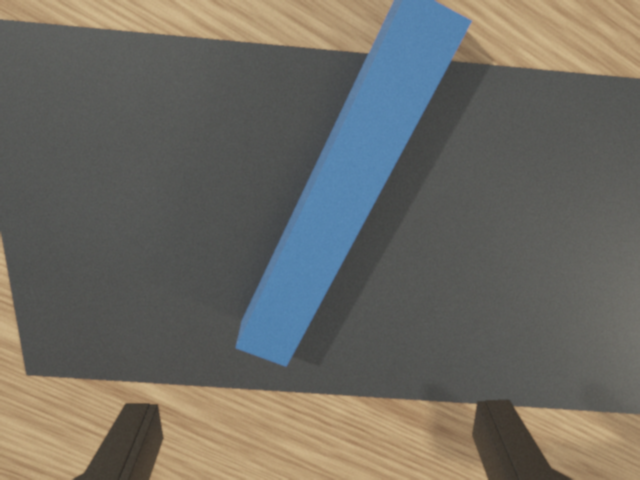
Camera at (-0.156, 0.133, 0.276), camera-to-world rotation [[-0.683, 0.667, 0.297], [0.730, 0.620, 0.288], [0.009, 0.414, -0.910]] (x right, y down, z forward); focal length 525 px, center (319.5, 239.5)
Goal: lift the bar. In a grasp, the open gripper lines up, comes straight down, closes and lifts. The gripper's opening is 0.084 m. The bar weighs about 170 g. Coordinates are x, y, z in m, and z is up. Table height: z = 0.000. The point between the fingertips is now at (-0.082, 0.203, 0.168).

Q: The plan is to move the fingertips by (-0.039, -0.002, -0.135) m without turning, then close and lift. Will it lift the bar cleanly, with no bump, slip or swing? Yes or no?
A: No
